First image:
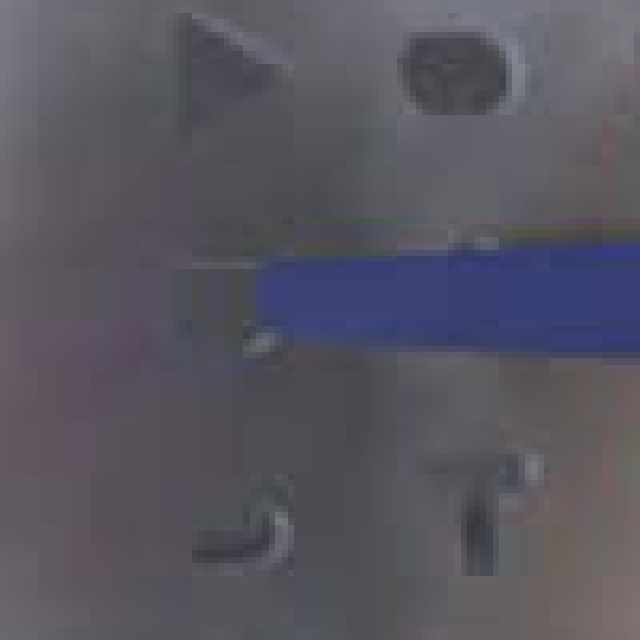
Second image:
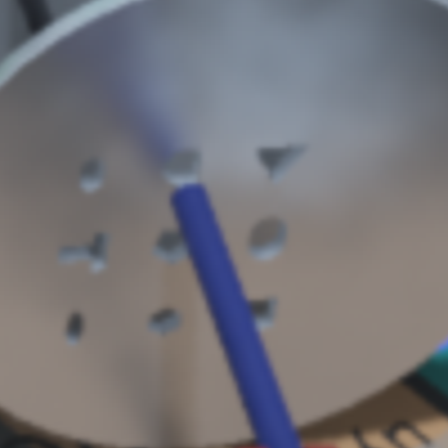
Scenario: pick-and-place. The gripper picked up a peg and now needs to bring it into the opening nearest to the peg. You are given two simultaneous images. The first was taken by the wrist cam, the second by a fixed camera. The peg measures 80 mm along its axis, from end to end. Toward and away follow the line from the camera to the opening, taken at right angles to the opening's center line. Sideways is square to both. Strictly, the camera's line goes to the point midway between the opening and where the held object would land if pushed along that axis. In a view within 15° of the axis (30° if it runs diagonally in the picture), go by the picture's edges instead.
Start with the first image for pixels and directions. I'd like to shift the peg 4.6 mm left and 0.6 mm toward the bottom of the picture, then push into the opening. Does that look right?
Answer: Not yet. Tilt the peg's back end 2° toward the top of the picture, pivoting on its tip. Then make that move, and slide it straight in.
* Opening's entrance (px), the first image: [229, 301]
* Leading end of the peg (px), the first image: [301, 293]
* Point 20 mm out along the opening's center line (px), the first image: [300, 287]
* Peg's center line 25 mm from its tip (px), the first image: [414, 290]
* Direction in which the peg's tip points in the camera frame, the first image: [-0.47, 0.00, 0.88]
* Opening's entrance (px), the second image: [186, 167]
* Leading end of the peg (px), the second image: [189, 196]
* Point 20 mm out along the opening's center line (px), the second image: [217, 237]
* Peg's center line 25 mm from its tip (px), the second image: [223, 288]
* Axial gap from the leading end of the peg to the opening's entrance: 3.1 mm
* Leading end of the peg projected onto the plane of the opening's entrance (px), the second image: [185, 186]
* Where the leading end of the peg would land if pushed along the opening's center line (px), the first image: [290, 295]
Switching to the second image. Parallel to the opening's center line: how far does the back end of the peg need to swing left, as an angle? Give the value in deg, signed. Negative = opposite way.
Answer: -3
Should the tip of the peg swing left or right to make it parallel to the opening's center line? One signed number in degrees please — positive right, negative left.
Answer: -3
